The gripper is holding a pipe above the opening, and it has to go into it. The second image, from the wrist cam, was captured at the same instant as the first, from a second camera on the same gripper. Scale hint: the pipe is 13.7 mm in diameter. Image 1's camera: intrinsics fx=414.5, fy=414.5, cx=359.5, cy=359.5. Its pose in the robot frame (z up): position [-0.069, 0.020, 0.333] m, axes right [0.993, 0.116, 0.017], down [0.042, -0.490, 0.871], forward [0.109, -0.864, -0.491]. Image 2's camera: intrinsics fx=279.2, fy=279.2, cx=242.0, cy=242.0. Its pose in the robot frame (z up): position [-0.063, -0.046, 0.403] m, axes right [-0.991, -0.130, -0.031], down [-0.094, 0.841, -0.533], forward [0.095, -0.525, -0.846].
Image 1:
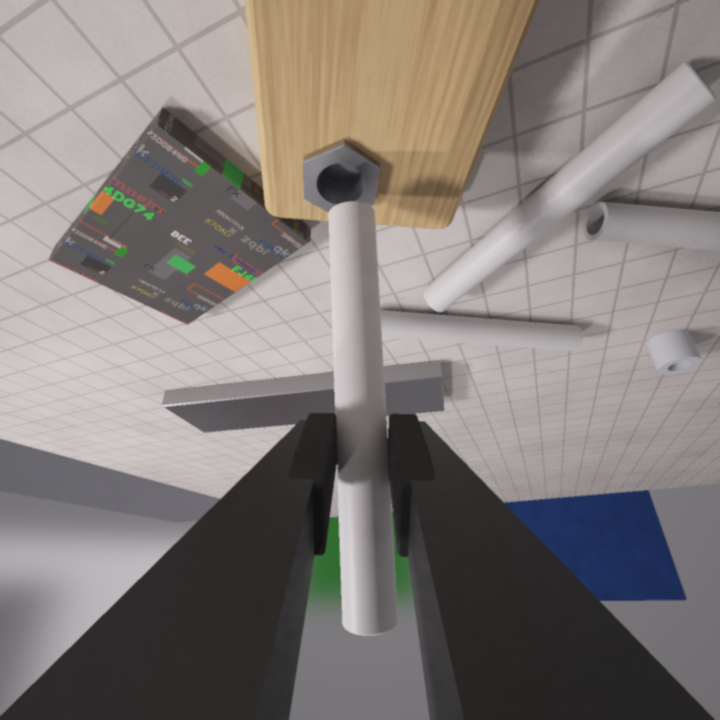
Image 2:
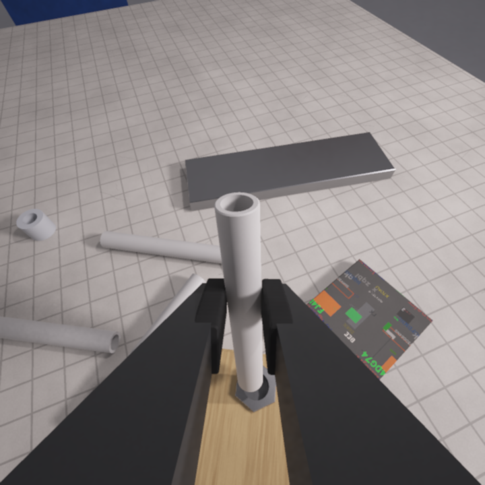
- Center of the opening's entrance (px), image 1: (340, 185)
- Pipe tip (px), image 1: (351, 214)
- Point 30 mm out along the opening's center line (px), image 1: (340, 260)
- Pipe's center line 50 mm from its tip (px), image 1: (359, 383)
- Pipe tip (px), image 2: (250, 378)
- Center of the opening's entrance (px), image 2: (256, 385)
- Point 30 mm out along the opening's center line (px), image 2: (256, 379)
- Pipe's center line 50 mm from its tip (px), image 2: (246, 323)
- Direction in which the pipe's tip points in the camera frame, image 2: [0.05, 0.78, 0.62]
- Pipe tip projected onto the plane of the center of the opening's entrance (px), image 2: (250, 380)
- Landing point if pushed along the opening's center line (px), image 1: (351, 192)
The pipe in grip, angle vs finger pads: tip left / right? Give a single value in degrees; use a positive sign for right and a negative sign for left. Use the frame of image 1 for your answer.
-3
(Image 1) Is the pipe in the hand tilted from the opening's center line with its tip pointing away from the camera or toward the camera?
Toward
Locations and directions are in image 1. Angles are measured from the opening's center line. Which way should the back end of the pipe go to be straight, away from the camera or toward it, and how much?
Toward the camera, 19 degrees.
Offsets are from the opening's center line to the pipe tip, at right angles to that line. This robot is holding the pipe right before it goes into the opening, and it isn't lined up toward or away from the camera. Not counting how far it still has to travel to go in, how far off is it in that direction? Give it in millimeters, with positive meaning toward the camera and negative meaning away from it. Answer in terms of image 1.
-2.4 mm
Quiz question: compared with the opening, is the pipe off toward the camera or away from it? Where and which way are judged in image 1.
Away from it
